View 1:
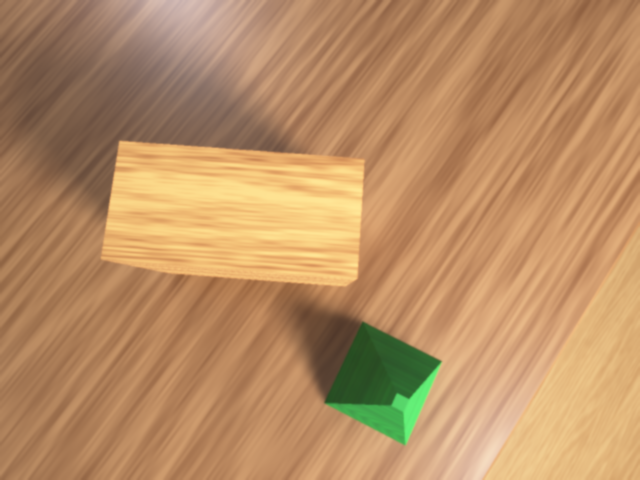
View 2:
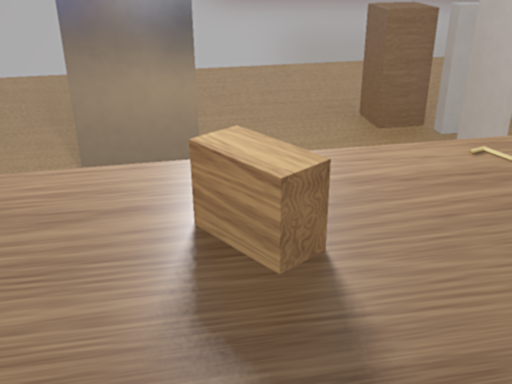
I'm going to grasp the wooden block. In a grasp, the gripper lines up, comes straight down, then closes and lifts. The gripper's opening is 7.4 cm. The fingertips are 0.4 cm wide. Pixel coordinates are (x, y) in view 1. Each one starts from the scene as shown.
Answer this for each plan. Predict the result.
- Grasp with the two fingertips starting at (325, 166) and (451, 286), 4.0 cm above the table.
A finger catches its edge, and pushes it aside.
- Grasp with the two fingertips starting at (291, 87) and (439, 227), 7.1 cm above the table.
The fingers miss it, and close on air.
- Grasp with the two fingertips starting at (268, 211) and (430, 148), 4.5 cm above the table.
A finger hits the wooden block on the way in.
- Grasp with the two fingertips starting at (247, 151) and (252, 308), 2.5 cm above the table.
It's held firmly, and lifts cleanly.
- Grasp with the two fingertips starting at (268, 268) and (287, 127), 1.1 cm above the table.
A finger hits the wooden block on the way in.
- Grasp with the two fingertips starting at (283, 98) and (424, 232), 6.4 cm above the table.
It slips out as the fingers close.
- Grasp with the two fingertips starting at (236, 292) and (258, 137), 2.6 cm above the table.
It's held firmly, and lifts cleanly.
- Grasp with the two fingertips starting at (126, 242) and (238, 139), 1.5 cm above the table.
It slips out as the fingers close.
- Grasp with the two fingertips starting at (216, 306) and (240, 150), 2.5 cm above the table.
It's held firmly, and lifts cleanly.
